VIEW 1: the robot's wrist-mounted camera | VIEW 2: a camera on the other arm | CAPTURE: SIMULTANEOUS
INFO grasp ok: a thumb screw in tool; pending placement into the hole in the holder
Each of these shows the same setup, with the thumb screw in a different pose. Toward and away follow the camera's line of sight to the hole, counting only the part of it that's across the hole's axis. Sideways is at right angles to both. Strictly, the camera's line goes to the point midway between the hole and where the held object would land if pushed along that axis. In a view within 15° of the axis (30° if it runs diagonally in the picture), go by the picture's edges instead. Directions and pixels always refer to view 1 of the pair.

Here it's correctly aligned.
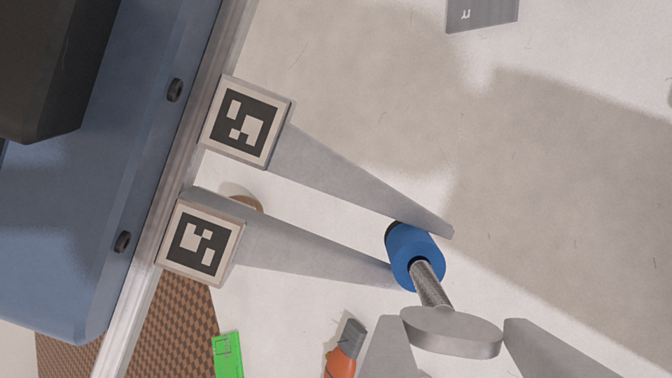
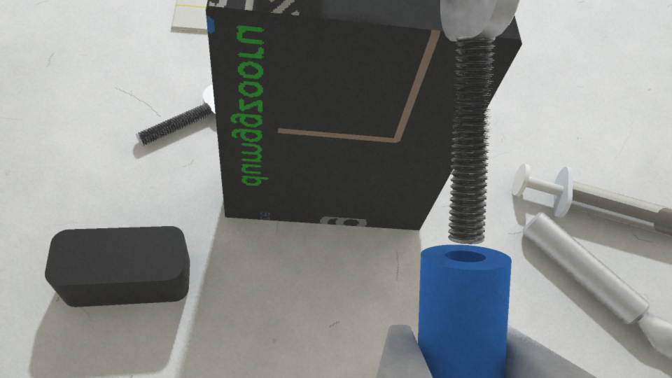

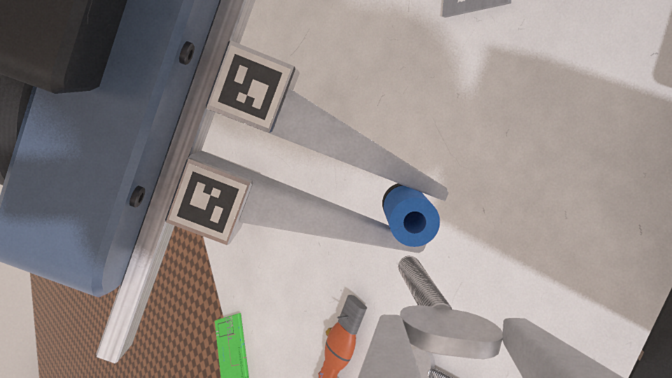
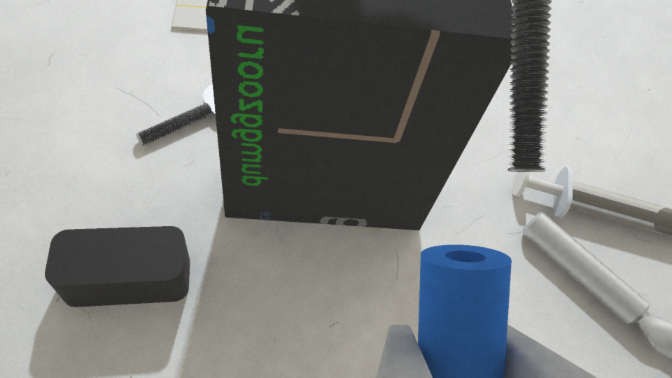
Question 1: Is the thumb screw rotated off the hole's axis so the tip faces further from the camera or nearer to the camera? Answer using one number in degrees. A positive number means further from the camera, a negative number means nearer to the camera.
-4
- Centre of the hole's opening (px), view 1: x=414, y=222
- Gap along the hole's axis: 12 mm

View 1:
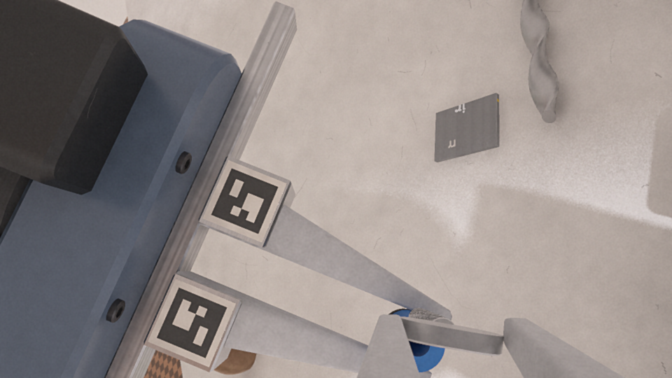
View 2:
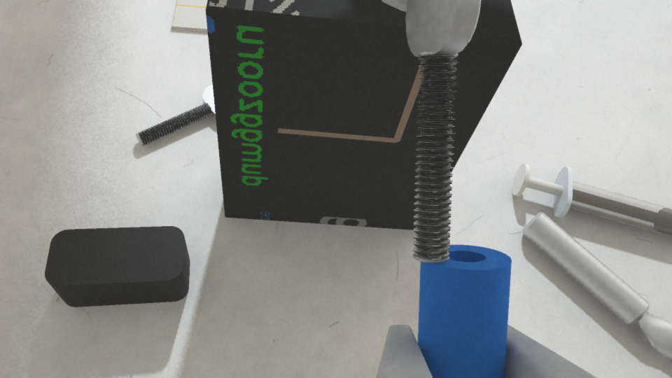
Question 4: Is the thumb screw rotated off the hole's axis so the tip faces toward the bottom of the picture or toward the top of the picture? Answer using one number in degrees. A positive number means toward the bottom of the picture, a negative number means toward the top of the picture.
0
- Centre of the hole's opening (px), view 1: x=417, y=343
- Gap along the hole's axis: 0 mm

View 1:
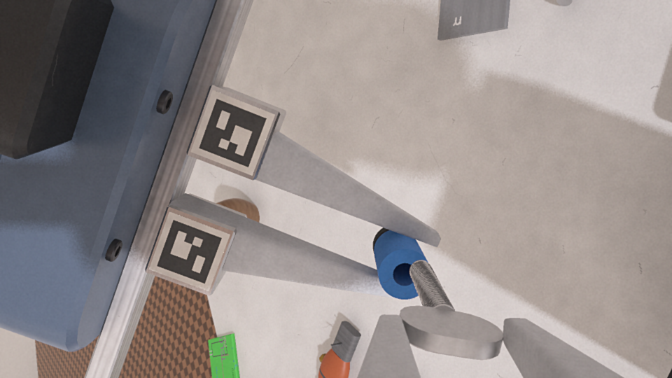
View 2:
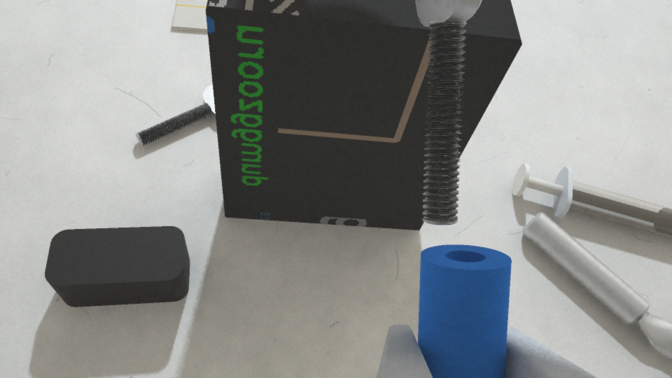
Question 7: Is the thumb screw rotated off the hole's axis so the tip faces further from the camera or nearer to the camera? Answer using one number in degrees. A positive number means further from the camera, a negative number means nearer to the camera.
0
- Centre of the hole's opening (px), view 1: x=404, y=274
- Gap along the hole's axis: 4 mm

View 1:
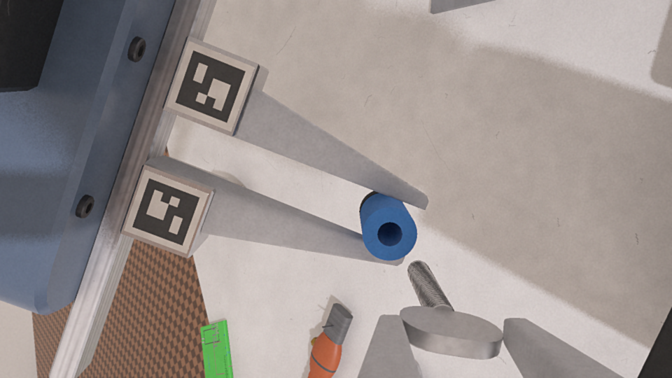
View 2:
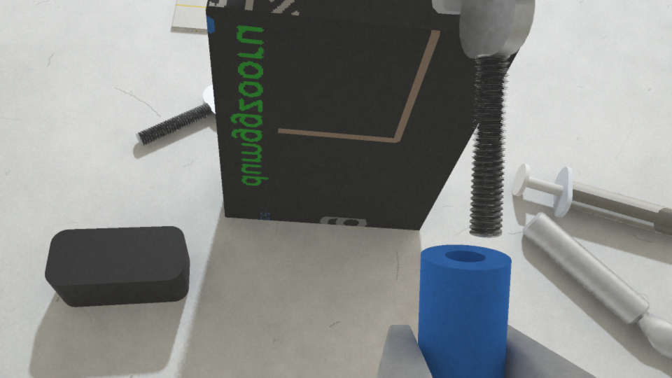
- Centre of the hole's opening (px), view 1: x=389, y=234
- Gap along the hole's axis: 1 mm

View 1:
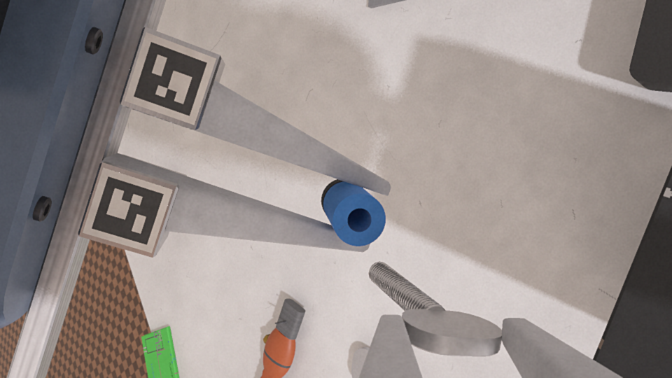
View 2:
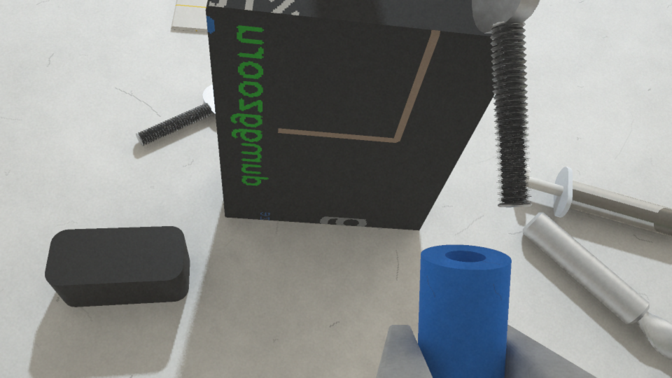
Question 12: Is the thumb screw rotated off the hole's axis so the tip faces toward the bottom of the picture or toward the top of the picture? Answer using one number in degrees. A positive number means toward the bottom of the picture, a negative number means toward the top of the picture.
0
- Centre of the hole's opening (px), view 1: x=359, y=220
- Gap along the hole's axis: 6 mm
